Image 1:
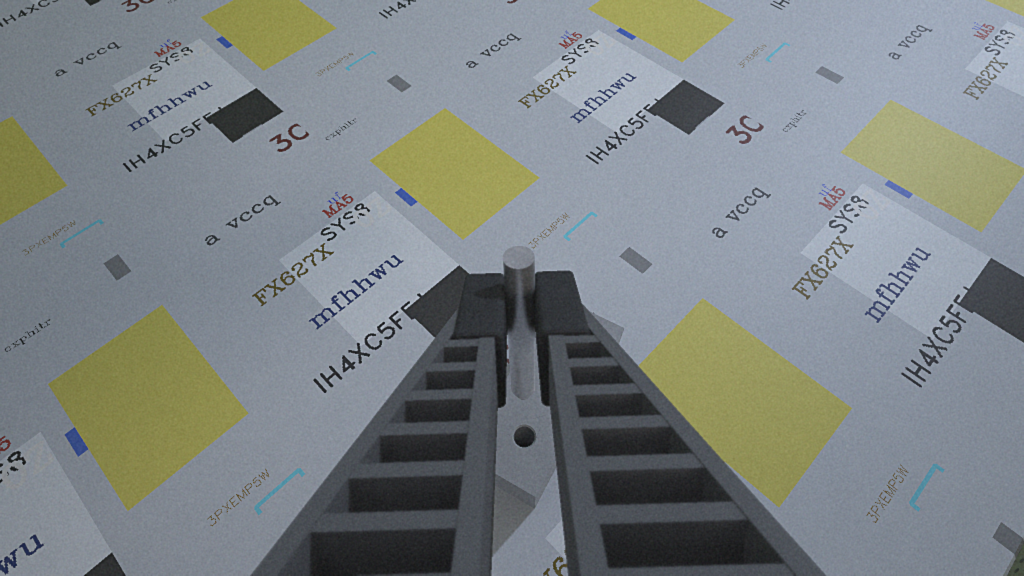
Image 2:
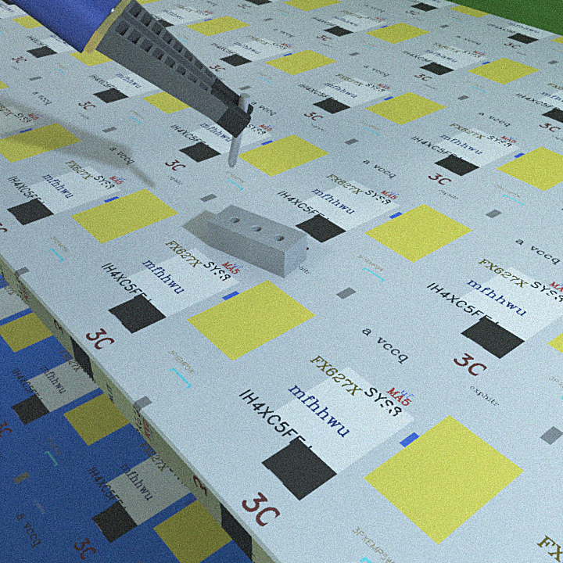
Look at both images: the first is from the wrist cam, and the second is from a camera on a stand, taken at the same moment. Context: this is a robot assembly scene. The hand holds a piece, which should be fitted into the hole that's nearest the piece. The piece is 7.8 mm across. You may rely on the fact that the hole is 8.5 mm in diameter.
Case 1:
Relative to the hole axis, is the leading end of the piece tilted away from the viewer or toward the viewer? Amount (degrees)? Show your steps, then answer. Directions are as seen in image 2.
If it were straight, the piece would be seen about 62° from end-on
It's seen about 61° from end-on
Its top leans 62 - 61 = 1° toward the viewer, so its leading end points away from the viewer
Answer: away, 1°
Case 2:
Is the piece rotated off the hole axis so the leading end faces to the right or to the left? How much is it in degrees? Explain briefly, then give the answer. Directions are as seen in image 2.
Leading end at [231, 166]
50 mm back along its center line: [242, 111]
If it were straight, that would be at [229, 109]
The difference has a component of 12.6 px to the right
At about 1.27 px/mm, that's 12.6 / 1.27 = 9.9 mm
Its top leans asin(9.9 / 50) = 11° that way, so its leading end points to the left
Answer: left, 11°
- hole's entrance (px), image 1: [524, 436]
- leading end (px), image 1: [523, 394]
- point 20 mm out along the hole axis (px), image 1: [523, 421]
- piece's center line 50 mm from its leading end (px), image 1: [519, 294]
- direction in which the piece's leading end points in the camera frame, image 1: [0.03, 0.66, 0.75]
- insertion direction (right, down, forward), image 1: [0.02, 0.50, 0.87]
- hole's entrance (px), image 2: [234, 219]
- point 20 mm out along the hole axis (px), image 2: [233, 199]
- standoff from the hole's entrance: 52.1 mm
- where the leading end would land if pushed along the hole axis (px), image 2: [233, 219]
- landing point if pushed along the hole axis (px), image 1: [524, 438]
